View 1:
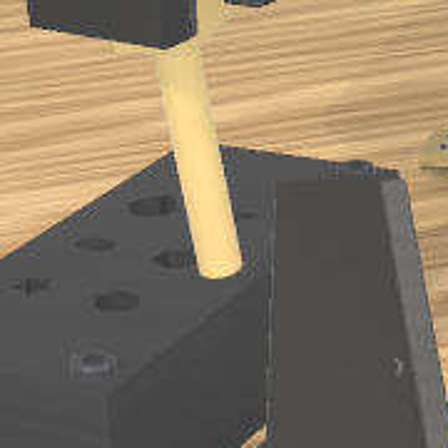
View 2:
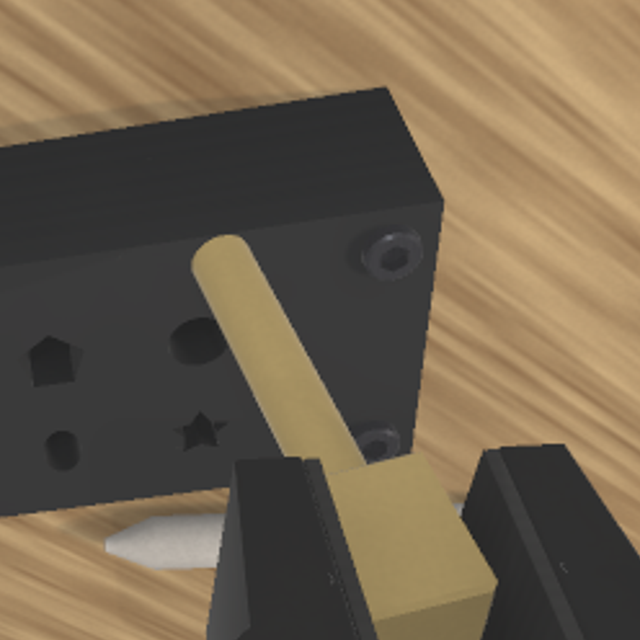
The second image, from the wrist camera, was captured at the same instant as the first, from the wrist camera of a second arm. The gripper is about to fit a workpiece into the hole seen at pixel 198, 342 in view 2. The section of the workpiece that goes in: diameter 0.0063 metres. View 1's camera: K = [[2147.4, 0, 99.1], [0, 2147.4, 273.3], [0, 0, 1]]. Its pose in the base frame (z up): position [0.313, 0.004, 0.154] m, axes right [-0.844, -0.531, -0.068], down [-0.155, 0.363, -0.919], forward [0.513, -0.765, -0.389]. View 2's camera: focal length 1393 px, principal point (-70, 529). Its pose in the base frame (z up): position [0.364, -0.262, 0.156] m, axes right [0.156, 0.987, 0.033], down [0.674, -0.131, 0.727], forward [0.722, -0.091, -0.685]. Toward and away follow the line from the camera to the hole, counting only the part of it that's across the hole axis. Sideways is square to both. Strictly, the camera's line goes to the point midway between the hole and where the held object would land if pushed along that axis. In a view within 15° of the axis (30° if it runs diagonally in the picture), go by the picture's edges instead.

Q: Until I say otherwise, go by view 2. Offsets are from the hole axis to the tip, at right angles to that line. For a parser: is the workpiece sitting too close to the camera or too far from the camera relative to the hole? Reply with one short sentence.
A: It is too close to the camera.

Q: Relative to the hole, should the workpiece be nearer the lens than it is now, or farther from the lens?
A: Farther

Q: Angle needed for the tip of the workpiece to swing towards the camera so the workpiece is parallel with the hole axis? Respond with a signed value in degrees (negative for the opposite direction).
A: -5.7

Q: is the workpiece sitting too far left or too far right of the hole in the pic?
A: too far right

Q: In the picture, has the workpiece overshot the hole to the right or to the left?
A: It has overshot to the right.

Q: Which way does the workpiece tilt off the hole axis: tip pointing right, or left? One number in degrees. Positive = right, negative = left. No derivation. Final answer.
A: -7.6
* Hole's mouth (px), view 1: (117, 301)
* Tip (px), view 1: (220, 267)
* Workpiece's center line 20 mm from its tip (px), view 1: (194, 142)
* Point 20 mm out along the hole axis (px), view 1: (108, 176)
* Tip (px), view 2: (220, 259)
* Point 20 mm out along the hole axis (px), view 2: (228, 456)
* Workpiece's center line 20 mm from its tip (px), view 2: (286, 386)
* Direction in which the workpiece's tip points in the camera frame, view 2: [-0.19, -0.75, 0.64]
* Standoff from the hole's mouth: 0.0092 m
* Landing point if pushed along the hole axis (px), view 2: (205, 210)
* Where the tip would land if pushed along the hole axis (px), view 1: (223, 325)
